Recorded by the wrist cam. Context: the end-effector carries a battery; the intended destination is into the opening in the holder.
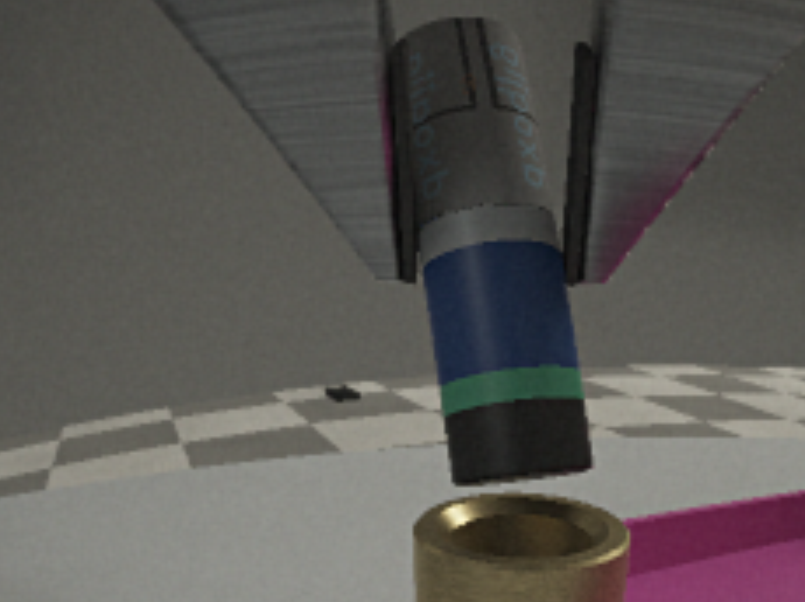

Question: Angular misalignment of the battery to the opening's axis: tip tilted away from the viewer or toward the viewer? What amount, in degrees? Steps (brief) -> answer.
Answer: If it were straight, the battery would be seen about 73° from end-on
It's seen about 92° from end-on
Its top leans 92 - 73 = 19° away from the viewer, so its tip points toward the viewer
Final answer: 19° toward

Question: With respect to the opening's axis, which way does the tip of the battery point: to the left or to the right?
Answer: Right

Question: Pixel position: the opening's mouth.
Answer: (521, 524)

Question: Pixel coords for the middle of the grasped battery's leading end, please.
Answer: (523, 478)

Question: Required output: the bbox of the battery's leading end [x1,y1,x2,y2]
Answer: [453, 469, 594, 488]

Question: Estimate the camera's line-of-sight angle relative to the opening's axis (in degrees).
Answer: 70

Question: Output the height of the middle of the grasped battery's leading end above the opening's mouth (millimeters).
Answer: 5.1

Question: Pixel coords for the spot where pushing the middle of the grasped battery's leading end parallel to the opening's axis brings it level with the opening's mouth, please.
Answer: (522, 525)

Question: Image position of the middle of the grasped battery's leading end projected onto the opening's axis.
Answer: (523, 477)

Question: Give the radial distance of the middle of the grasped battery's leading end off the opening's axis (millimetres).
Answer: 0.3
